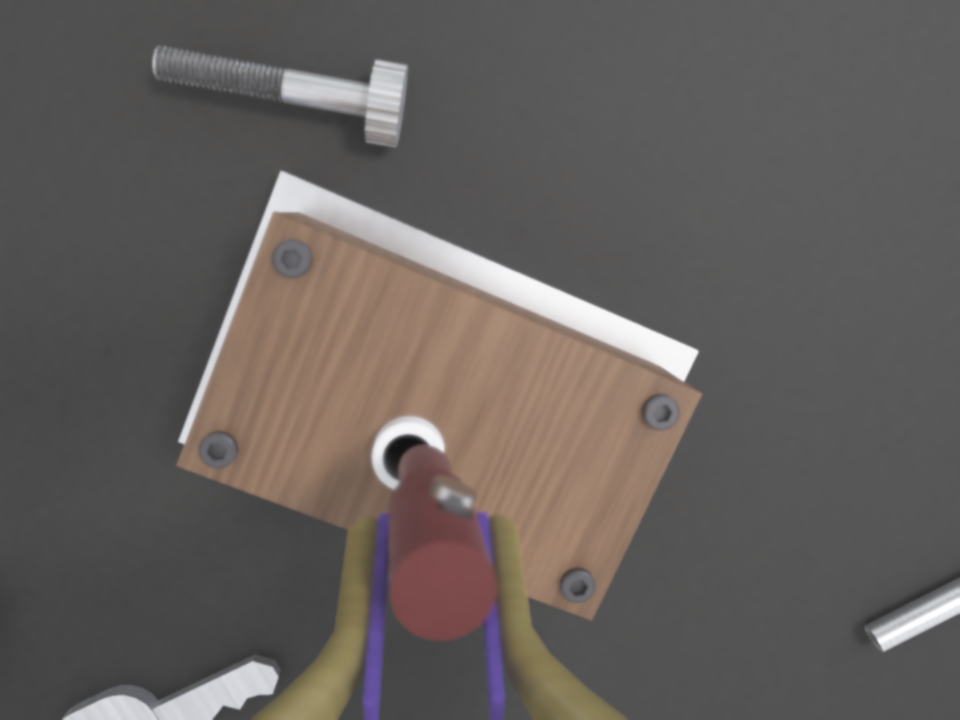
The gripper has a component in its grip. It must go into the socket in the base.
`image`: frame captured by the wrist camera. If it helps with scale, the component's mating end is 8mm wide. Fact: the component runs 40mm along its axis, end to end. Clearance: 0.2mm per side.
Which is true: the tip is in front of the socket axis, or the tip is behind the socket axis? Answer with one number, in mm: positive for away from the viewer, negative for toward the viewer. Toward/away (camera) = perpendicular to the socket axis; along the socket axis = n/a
+0.3
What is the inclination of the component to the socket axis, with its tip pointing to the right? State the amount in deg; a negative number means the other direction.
-4
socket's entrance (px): (408, 458)
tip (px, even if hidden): (424, 468)
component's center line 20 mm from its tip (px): (432, 518)
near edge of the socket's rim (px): (409, 433)
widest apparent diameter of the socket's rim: 52 px
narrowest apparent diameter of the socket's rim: 49 px
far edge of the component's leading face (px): (422, 491)
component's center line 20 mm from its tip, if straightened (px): (422, 518)
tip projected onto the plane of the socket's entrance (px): (424, 460)
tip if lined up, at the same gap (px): (407, 465)
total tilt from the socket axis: 4°
